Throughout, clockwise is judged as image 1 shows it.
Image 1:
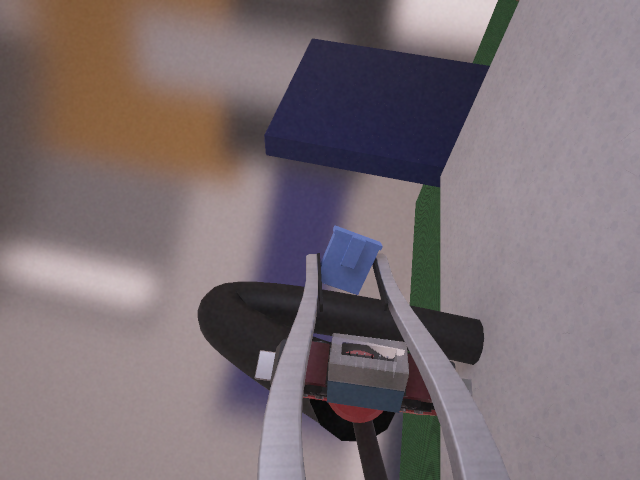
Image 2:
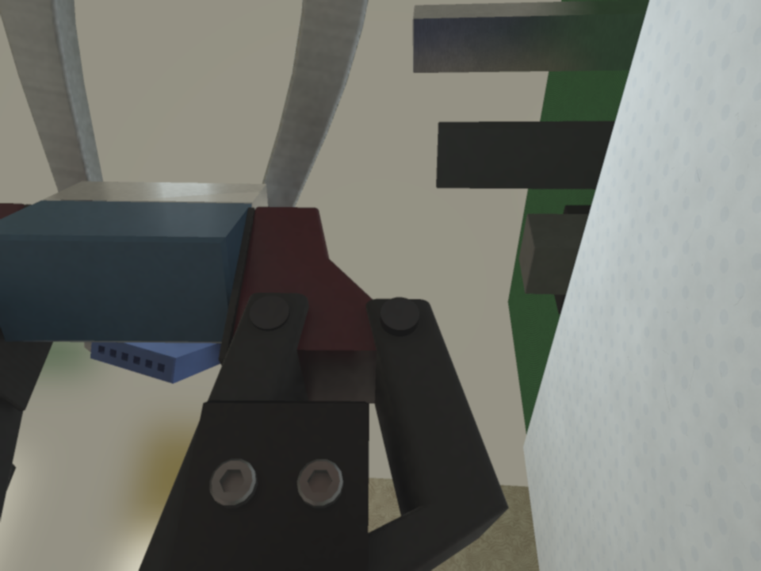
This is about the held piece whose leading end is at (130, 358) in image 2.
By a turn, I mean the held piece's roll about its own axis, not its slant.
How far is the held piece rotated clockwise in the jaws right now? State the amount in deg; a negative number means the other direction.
1

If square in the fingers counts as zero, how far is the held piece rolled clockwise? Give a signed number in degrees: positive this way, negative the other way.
1

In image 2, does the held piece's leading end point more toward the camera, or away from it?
Toward
